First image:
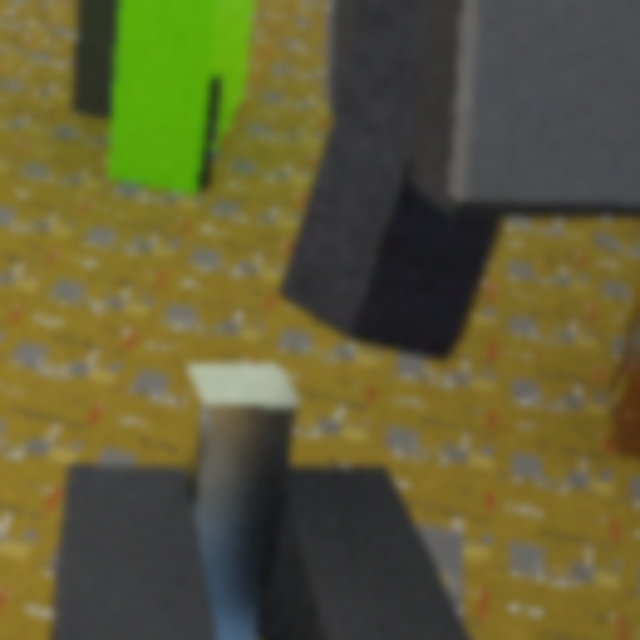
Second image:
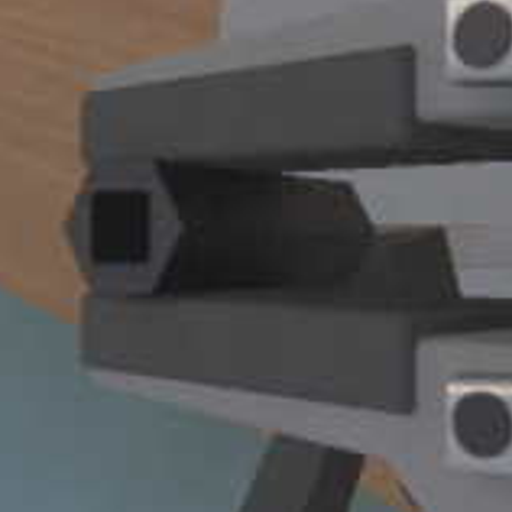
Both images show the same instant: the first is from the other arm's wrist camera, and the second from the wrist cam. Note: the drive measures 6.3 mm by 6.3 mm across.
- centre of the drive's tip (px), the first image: (242, 383)
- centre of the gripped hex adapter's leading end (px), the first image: (372, 320)
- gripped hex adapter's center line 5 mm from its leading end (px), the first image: (396, 249)
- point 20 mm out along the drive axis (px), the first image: (277, 73)
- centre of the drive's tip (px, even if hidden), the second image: (289, 248)
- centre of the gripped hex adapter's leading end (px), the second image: (324, 233)
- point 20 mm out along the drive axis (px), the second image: (174, 249)
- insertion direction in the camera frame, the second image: [0.75, 0.00, 0.66]
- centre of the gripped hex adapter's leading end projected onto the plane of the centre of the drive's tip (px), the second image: (345, 233)
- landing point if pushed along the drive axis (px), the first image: (362, 376)
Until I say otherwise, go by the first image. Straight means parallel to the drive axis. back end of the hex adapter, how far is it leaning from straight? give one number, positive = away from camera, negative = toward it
+4°
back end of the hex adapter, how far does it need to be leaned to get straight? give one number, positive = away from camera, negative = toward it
-4°
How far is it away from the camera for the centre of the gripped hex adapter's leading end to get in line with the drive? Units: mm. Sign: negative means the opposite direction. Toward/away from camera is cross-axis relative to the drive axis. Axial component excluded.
-4.2
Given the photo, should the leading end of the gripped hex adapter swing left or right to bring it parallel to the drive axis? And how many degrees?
right, 11°
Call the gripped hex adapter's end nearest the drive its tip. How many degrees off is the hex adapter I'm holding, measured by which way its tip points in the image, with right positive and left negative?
-11°
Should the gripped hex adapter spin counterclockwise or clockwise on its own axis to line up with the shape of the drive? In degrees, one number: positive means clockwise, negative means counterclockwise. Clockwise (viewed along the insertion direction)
-3
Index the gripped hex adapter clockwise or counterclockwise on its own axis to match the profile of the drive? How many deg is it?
counterclockwise, 3°
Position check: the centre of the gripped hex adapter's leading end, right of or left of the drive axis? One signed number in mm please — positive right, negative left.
7.8
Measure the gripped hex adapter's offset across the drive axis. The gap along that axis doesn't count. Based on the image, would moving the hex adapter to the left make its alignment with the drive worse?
No
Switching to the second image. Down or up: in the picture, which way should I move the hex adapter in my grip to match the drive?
down
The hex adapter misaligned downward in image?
No
